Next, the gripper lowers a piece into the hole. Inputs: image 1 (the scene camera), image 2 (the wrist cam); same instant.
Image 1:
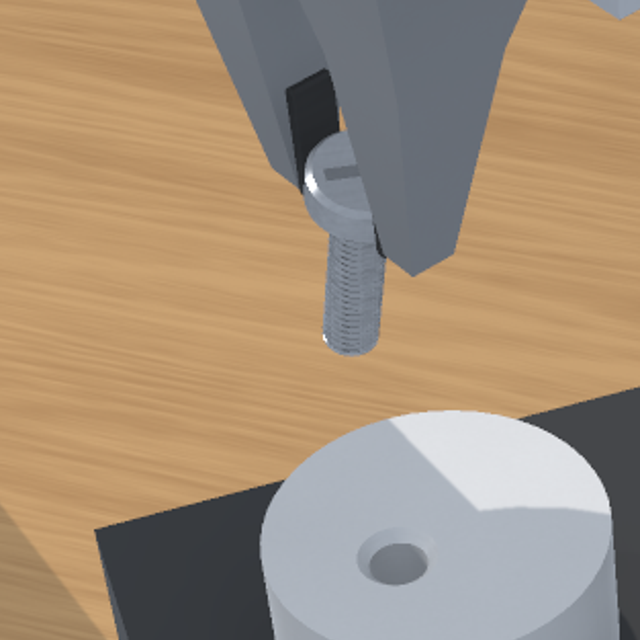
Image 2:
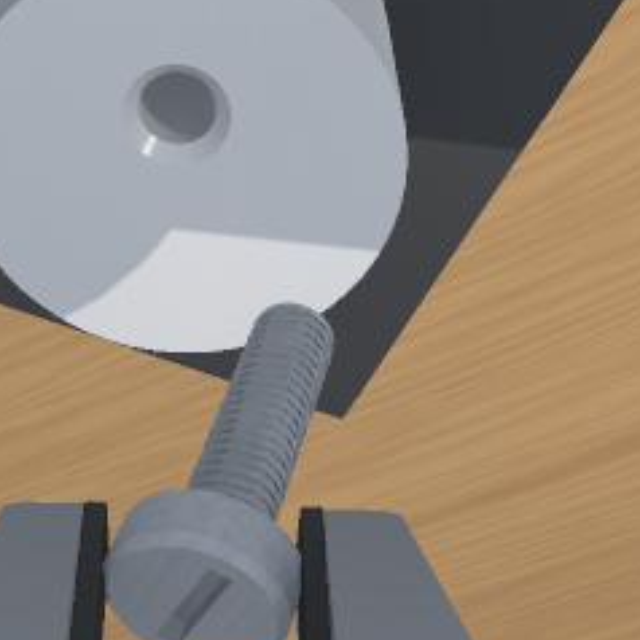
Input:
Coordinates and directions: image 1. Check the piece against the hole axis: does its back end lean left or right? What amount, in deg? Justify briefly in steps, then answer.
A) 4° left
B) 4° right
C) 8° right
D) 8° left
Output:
Tip at (350, 334)
30 mm back along its center line: (362, 192)
If it were straight, that would be at (326, 160)
The difference has a component of 31.7 px right
At about 7.72 px/mm, that's 31.7 / 7.72 = 4.1 mm
Its back end leans asin(4.1 / 30) = 8° that way, so its tip points left
Final answer: C

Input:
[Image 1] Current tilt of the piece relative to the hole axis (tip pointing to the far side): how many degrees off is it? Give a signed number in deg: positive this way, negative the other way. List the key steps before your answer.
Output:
If it were straight, the piece would be seen about 50° from end-on
It's seen about 38° from end-on
Its back end leans 50 - 38 = 12° to the near side, so its tip points to the far side
Final answer: 12

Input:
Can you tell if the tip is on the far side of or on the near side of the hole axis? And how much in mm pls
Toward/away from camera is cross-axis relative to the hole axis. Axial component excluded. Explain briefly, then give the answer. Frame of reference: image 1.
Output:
Image 1: tip at (350, 334), hole at (397, 555)
Image 2: tip at (294, 335), hole at (177, 116)
Let g be the gap along the axis, d the offset away from image 1's camera, and s the offset to the right in image 1
s ≈ -2.3 mm
In image 1 it looks 30.7 mm out along the axis: 0.72 g + 0.7 d = 30.7
In image 2 it looks 12.2 mm across the axis (right is positive): 0.88 d - 0.48 s = 12.2
Solving: g = 30.4 mm, d = 12.6 mm
Final answer: far side, 12.6 mm
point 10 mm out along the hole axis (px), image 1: (390, 504)
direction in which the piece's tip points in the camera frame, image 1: [-0.08, 0.55, 0.83]
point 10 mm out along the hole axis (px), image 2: (174, 167)
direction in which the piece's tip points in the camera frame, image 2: [0.25, -0.72, 0.65]
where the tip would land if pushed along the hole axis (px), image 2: (286, 159)
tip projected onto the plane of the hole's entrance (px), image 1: (373, 497)
